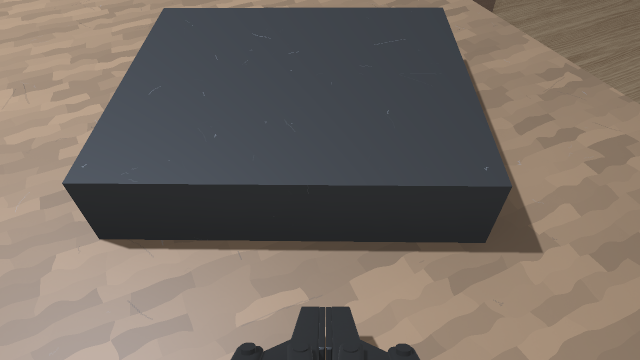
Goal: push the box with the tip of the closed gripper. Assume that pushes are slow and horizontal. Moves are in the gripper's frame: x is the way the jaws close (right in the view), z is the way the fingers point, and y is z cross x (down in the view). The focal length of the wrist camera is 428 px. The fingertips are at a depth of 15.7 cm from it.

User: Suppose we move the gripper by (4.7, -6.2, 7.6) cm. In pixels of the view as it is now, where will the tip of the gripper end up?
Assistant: (415, 148)

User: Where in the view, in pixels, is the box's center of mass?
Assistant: (297, 105)

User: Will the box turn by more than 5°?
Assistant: Yes

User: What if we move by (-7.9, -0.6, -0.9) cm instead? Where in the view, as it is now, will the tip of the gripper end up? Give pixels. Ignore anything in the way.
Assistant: (95, 326)

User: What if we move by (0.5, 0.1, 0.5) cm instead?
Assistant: (338, 328)

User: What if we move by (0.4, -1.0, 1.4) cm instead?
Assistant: (336, 289)
